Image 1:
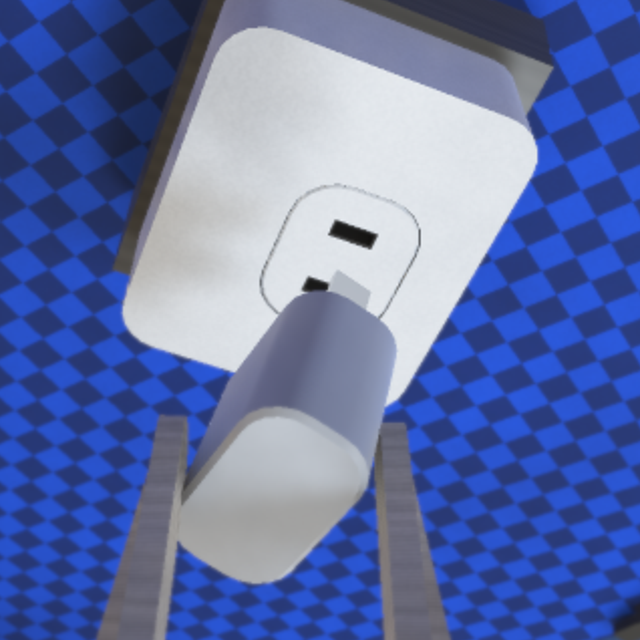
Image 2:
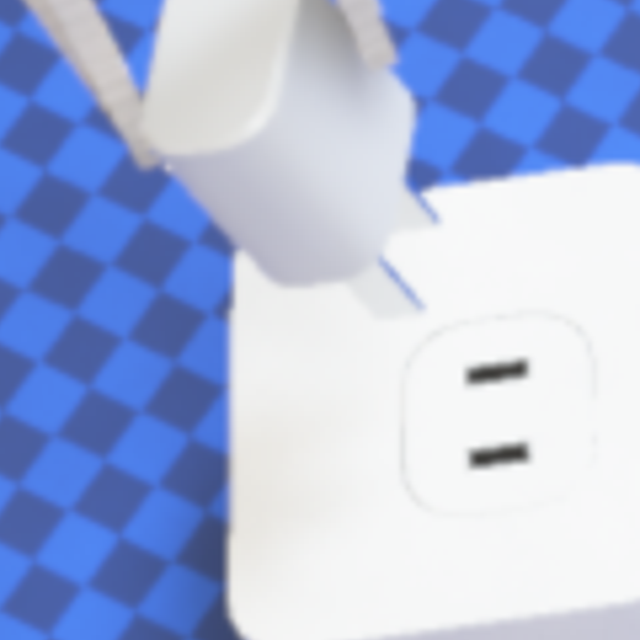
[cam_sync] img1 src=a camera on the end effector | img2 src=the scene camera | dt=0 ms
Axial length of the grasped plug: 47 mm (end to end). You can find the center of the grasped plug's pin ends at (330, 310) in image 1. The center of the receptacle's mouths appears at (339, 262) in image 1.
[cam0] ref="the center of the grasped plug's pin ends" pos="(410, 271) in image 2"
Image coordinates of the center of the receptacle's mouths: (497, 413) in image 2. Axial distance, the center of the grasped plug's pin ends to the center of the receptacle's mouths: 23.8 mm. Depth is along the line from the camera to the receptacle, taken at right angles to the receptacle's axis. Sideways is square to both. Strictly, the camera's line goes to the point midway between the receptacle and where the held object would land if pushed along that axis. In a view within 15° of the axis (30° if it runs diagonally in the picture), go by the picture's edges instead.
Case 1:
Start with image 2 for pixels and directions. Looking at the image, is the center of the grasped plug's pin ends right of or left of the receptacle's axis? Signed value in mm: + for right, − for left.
-2.3
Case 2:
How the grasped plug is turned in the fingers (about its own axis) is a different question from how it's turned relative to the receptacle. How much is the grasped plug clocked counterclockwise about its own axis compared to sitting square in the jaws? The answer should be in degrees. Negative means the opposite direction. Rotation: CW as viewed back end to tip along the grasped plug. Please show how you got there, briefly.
Across its tip, its midline runs from (387, 274) to (434, 268)
Square in the fingers, that would run from (388, 284) to (433, 257)
So it's rolled about 30° clockwise
Answer: -30
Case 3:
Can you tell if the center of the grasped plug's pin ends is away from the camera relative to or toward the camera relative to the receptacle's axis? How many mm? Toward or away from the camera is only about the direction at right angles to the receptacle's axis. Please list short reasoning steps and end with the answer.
Image 2: tip at (410, 271), receptacle at (497, 413)
Image 1: tip at (330, 310), receptacle at (339, 262)
Let g be the gap along the axis, d the offset away from image 2's camera, and s the offset to the right in image 2
s ≈ -2.3 mm
In image 2 it looks 19.8 mm out along the axis: 0.61 g + 0.79 d = 19.8
In image 1 it looks 7.4 mm out along the axis: 0.55 g - 0.83 d + 0.08 s = 7.4
Solving: g = 23.8 mm, d = 6.7 mm
Answer: away, 6.7 mm
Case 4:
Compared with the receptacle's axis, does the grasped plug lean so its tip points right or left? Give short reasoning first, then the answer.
Tip at (410, 271)
30 mm back along its center line: (290, 129)
If it were straight, that would be at (340, 120)
The difference has a component of 49.6 px left
At about 8.76 px/mm, that's 49.6 / 8.76 = 5.7 mm
Its back end leans asin(5.7 / 30) = 11° that way, so its tip points right
Answer: right
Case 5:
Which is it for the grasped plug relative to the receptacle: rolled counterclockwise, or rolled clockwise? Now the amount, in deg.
clockwise, 10°
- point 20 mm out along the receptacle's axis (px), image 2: (455, 321)
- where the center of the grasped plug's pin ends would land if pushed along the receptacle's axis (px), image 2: (462, 382)
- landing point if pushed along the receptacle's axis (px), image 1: (328, 230)
